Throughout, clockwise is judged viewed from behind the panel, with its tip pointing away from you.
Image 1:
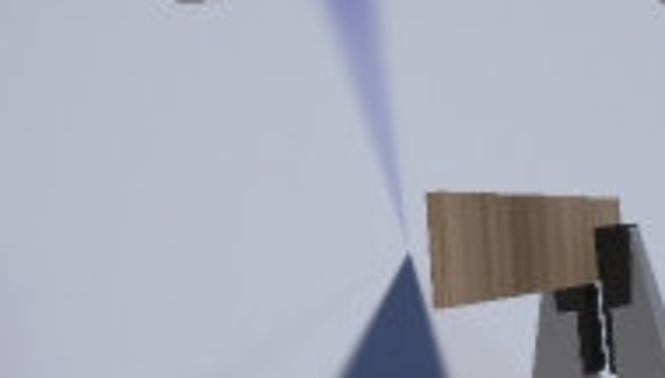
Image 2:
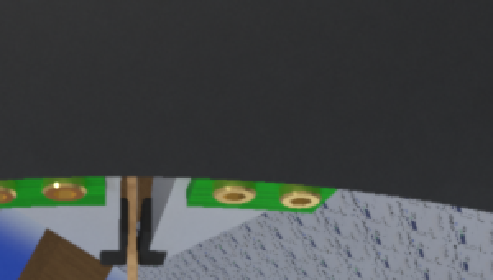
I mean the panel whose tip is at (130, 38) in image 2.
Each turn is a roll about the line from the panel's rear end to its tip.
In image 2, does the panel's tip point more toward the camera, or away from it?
away
